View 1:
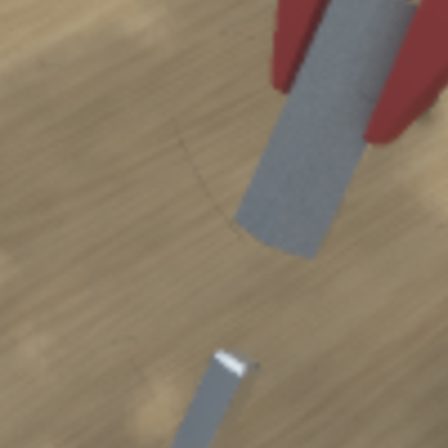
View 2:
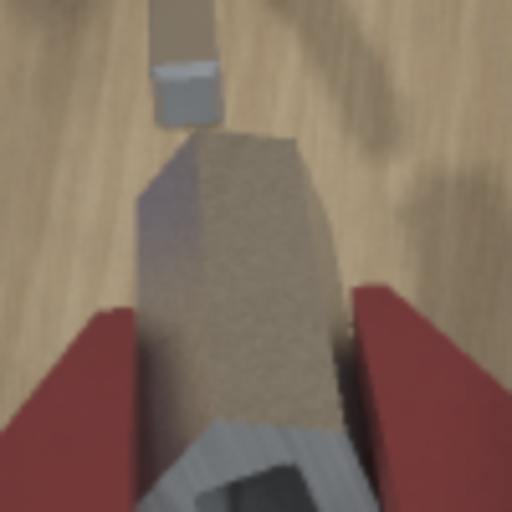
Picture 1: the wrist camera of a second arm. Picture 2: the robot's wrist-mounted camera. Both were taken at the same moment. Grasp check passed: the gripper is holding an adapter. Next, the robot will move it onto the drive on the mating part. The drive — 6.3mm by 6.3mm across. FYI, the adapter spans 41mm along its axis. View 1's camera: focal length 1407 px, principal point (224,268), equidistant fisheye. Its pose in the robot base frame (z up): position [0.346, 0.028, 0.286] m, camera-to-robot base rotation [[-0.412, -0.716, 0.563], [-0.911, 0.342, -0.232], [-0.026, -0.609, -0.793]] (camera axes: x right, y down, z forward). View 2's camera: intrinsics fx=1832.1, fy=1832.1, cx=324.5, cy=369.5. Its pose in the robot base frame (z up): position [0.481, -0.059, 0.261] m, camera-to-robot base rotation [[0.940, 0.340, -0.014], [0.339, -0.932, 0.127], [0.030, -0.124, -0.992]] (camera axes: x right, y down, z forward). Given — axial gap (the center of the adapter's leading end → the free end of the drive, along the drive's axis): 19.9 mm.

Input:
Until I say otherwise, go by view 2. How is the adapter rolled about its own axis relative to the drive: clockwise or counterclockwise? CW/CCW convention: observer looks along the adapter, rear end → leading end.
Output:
counterclockwise

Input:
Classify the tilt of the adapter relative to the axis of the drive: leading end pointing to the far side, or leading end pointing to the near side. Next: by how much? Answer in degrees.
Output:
far side, 0.7 degrees

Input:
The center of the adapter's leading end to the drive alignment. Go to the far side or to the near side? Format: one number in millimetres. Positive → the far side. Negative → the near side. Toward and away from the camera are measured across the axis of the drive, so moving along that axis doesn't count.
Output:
-0.6

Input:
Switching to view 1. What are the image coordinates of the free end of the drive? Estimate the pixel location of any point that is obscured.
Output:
(239,357)

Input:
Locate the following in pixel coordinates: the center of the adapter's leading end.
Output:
(278,236)

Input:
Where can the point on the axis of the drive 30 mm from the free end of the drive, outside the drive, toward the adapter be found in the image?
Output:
(319,188)

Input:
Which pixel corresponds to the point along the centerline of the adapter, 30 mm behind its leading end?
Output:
(359,59)

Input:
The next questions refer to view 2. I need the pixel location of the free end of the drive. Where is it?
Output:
(188,101)

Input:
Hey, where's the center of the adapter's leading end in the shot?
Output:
(233,209)

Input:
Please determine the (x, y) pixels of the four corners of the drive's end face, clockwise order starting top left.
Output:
(155,76), (214,71), (220,125), (161,130)

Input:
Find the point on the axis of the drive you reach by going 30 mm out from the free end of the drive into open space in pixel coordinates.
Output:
(197,267)

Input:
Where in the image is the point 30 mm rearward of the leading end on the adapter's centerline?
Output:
(253,415)

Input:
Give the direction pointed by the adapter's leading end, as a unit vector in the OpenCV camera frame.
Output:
[-0.08, -0.53, 0.85]

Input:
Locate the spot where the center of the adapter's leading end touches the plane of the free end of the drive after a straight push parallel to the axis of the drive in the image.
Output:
(223,104)

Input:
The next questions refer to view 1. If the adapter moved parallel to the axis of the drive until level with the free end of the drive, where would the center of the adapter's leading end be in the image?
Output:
(226,346)

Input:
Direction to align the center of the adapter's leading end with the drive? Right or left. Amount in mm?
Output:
right, 2.6 mm

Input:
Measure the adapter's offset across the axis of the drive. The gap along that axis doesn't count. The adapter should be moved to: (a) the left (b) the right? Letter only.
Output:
b
